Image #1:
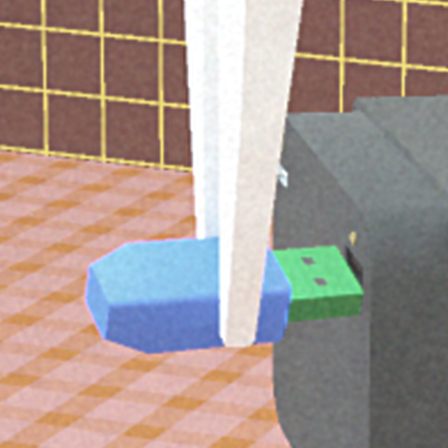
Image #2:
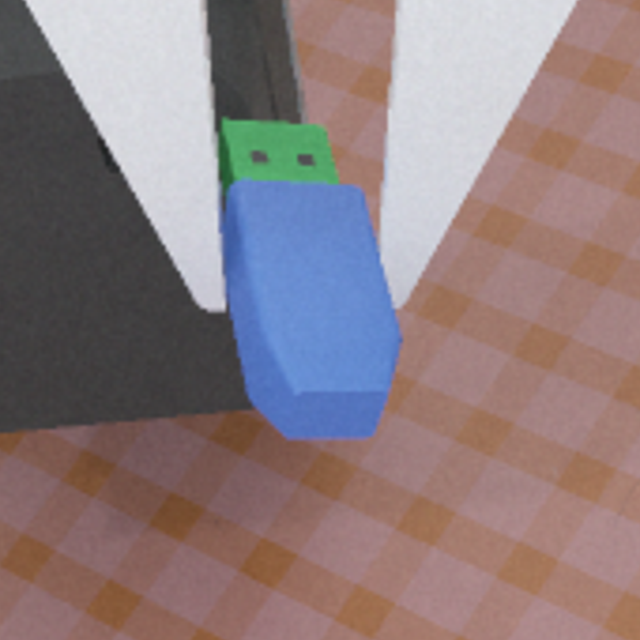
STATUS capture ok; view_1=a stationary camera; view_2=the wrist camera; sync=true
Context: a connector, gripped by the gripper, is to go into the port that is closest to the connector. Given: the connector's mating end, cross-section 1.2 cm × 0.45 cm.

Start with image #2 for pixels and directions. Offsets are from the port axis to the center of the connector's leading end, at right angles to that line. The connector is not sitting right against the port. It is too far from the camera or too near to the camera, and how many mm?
Too near to the camera, by 6.2 mm.
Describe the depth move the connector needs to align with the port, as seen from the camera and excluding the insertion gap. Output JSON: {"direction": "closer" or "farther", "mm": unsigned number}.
{"direction": "farther", "mm": 6.2}
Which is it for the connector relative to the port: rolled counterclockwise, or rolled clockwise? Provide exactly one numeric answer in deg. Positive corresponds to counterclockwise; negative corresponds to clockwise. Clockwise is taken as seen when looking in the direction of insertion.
-20
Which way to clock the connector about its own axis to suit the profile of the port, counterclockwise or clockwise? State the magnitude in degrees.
20° counterclockwise
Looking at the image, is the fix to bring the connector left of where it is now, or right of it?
The fix is to bring it left.
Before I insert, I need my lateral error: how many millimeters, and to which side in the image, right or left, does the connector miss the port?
13.1 mm, right
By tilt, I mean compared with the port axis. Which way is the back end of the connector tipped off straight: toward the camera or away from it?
The back end is tipped toward the camera.
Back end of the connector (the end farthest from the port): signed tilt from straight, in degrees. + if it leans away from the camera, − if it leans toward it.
-3°
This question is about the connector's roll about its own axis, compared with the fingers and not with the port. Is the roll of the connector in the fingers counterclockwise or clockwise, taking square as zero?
clockwise
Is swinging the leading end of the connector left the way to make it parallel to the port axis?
no
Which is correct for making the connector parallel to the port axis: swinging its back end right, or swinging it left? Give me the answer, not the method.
left
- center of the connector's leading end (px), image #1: (348, 280)
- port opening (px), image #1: (354, 271)
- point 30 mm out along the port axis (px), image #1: (159, 279)
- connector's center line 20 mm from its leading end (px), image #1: (220, 291)
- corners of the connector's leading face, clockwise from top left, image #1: (336, 245), (364, 292), (359, 316), (331, 269)
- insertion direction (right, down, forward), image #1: [0.96, -0.05, 0.29]
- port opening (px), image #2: (155, 149)
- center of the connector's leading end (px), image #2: (270, 139)
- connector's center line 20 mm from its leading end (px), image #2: (302, 276)
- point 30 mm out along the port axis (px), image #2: (145, 363)
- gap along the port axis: 4.0 mm
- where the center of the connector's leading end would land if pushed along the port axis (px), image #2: (270, 112)
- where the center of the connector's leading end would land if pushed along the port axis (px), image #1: (374, 279)
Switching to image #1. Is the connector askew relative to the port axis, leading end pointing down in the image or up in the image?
up
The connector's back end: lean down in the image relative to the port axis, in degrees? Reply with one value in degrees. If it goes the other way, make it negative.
2
